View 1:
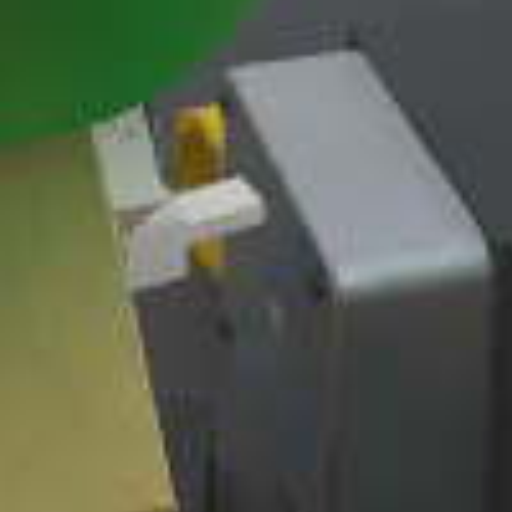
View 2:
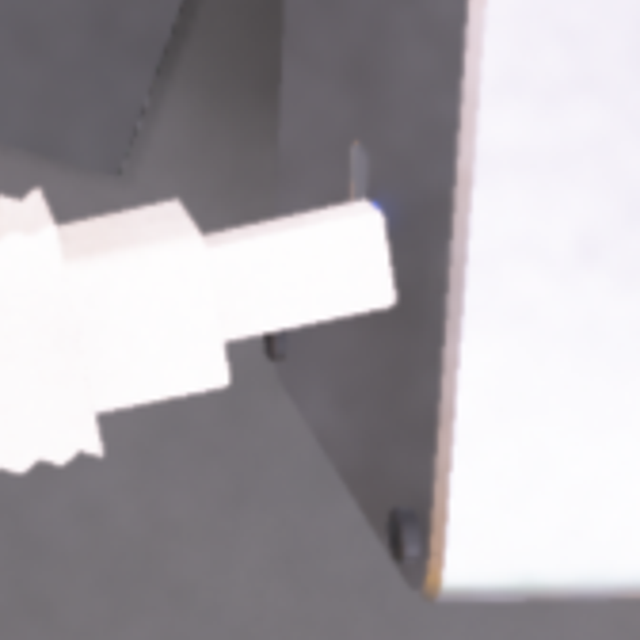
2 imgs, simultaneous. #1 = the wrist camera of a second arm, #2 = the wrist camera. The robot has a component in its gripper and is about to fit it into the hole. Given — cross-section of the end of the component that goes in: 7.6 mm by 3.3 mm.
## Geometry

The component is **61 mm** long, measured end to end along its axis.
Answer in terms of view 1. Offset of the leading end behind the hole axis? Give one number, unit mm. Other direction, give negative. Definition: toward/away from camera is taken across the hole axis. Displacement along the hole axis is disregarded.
-10.2
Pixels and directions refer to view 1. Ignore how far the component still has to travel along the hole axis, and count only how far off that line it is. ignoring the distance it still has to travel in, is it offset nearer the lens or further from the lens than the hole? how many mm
nearer the lens, 10.2 mm
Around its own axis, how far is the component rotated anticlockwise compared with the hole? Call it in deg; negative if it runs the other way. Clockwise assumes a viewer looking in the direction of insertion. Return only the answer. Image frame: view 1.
1.1
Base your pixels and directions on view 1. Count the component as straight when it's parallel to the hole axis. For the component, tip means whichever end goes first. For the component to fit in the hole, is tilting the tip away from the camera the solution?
No
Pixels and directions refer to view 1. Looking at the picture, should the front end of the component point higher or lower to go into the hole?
lower
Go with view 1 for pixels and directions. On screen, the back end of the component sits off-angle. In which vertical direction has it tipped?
Down
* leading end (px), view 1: (252, 199)
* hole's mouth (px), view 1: (273, 302)
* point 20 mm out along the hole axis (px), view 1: (145, 323)
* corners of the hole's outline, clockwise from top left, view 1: (265, 272), (281, 307), (281, 332), (265, 296)
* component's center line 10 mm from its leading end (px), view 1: (191, 216)
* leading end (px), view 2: (382, 251)
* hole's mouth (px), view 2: (358, 195)
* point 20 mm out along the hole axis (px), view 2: (123, 204)
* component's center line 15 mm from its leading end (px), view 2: (187, 293)
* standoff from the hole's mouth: 3.2 mm
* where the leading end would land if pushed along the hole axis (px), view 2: (424, 250)
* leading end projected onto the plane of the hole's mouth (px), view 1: (272, 196)
